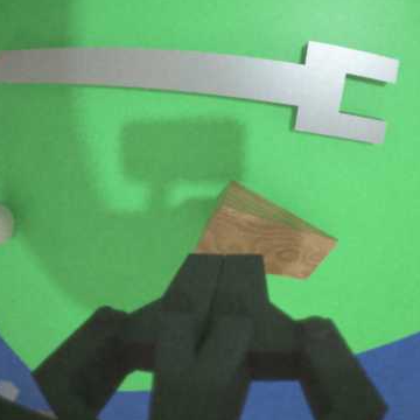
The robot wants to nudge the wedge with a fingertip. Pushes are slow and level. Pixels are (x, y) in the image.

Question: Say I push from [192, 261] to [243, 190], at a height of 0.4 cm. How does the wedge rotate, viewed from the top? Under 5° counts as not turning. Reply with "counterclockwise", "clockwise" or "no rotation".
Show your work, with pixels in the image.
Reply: In the image, it goes mostly up.
The center of mass is at [255, 234]. Projected to the push's height, it's at [256, 227].
The push's line passes left of the center of mass.
Pushing up, left of the center of mass, turns it clockwise.
Answer: clockwise
